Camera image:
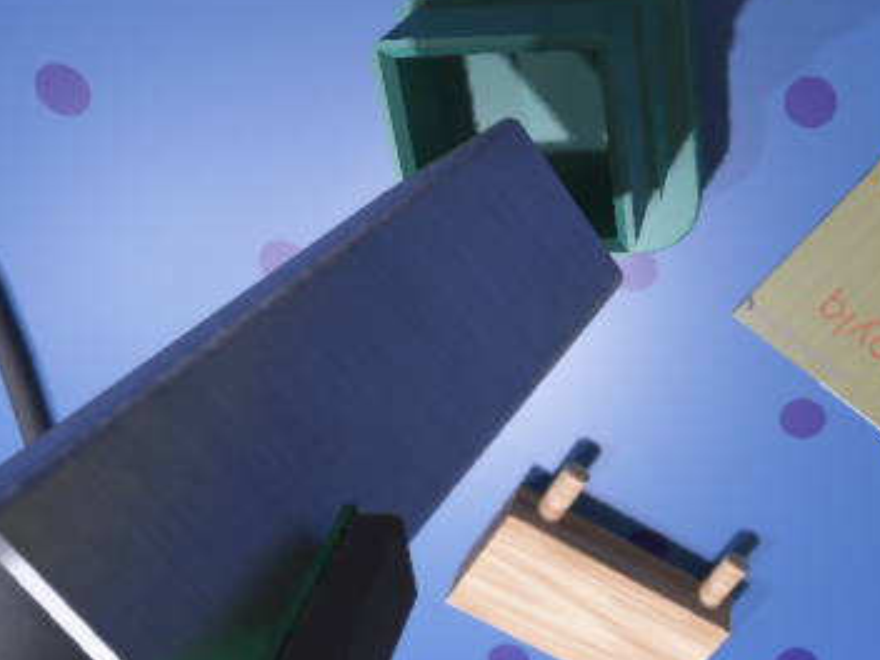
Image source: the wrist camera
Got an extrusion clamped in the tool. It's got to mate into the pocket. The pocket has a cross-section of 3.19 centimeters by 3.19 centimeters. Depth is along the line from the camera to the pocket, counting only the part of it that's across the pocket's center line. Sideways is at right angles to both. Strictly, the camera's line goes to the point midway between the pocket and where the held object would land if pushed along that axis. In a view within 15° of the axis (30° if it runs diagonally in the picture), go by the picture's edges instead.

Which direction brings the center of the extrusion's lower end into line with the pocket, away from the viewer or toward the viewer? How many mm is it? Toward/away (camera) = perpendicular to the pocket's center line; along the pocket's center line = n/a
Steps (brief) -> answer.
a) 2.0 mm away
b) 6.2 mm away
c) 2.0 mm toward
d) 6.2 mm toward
Tip at [500, 239], pocket at [508, 154]
Gap along the axis ≈ 15.7 mm
Pushed straight in, it lands at [520, 201]
Its miss has a component of 34.7 px away from the viewer
Scale that way ≈ 5.59 px/mm
Offset = 34.7 / 5.59 = 6.2 mm
Final answer: d

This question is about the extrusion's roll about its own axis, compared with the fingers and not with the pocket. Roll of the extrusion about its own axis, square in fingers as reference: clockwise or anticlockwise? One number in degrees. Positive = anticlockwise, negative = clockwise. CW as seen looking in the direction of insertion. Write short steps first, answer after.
Across its tip, its midline runs from [441, 157] to [556, 318]
Square in the fingers, that would run from [488, 146] to [511, 325]
So it's rolled about 32° anticlockwise
Final answer: 32

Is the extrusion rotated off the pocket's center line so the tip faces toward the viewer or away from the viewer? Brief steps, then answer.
If it were straight, the extrusion would be seen about 27° from end-on
It's seen about 36° from end-on
Its rear end leans 36 - 27 = 9° away from the viewer, so its tip points toward the viewer
Final answer: toward

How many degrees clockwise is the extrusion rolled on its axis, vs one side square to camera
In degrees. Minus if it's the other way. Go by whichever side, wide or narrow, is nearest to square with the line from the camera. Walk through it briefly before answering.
Across its tip, its midline runs from [441, 157] to [556, 318]
Square to the camera, that would run from [429, 166] to [568, 310]
So it's rolled about 11° clockwise
Final answer: 11

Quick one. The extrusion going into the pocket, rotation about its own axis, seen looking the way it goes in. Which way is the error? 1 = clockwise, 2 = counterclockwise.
2

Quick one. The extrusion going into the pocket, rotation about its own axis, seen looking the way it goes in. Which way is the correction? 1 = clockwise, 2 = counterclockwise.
1

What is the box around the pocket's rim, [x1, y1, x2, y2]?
[390, 53, 616, 248]

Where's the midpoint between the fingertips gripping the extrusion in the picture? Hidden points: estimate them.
[148, 545]

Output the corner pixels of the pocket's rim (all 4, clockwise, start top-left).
[390, 60], [595, 53], [616, 242], [427, 248]

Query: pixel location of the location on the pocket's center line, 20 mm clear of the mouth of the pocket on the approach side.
[479, 200]

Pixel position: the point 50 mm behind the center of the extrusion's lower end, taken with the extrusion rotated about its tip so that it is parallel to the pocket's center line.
[409, 410]

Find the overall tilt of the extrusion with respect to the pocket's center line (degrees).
14°
